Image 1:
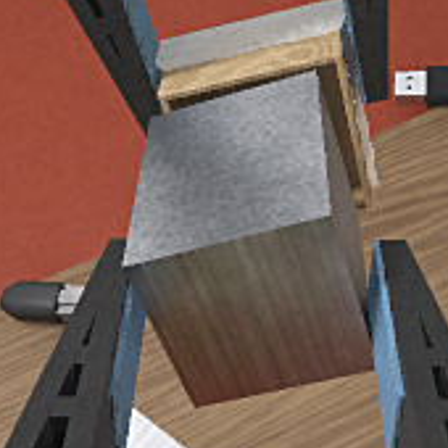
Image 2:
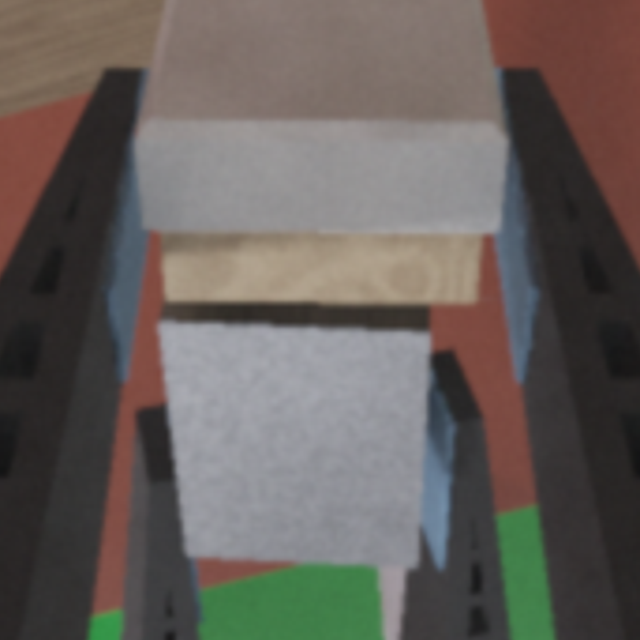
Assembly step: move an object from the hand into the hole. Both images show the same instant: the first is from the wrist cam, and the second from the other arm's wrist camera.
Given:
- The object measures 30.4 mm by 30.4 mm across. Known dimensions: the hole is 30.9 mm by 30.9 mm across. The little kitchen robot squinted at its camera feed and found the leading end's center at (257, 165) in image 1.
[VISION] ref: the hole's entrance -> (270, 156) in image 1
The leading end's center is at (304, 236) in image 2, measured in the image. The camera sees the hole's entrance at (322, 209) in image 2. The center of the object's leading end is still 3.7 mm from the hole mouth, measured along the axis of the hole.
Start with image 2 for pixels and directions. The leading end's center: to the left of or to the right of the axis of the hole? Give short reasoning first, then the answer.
Leading end at (304, 236), hole at (322, 209)
Gap along the axis ≈ 3.7 mm
Pushed straight in, it lands at (304, 212)
Its miss has a component of 18.7 px to the left
Scale that way ≈ 8.37 px/mm
Offset = 18.7 / 8.37 = 2.2 mm
Answer: left
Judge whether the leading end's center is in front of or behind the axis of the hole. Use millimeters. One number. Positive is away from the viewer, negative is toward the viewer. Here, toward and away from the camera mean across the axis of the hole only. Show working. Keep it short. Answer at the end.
Image 2: leading end at (304, 236), hole at (322, 209)
Image 1: leading end at (257, 165), hole at (270, 156)
Let g be the gap along the axis, d the offset away from image 2's camera, and s the offset to the right in image 2
s ≈ -2.2 mm
In image 2 it looks 3.3 mm out along the axis: 0.79 g - 0.61 d - 0.01 s = 3.3
In image 1 it looks 1.8 mm out along the axis: 0.49 g + 0.85 d - 0.21 s = 1.8
Solving: g = 3.7 mm, d = -0.6 mm
Answer: -0.6
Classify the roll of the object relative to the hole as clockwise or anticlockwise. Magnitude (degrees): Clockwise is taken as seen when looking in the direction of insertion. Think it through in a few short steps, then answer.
Across its leading end, its midline runs from (179, 232) to (430, 241)
Matched to the hole, that would run from (178, 236) to (430, 236)
So it's rolled about 3° anticlockwise
Answer: anticlockwise, 3°
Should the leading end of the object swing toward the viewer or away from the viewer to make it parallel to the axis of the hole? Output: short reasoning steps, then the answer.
Leading end at (304, 236)
30 mm back along its center line: (308, 405)
If it were straight, that would be at (305, 412)
The difference has a component of 6.6 px away from the viewer
At about 5.56 px/mm, that's 6.6 / 5.56 = 1.2 mm
Its back end leans asin(1.2 / 30) = 2° that way, so its leading end points toward the viewer
Answer: away
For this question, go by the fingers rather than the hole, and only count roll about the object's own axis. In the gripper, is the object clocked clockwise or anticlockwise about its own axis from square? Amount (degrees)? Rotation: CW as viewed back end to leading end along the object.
anticlockwise, 17°
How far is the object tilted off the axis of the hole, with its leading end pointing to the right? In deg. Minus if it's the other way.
-1
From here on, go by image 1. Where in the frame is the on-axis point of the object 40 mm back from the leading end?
(256, 307)
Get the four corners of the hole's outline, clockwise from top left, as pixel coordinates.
(167, 100), (335, 61), (366, 207), (213, 237)
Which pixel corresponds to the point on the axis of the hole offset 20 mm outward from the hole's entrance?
(268, 214)
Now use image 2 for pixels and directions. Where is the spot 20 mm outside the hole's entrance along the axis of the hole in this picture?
(322, 333)
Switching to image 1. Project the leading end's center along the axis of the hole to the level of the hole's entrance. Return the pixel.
(258, 155)
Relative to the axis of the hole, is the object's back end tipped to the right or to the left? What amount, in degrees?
right, 1°
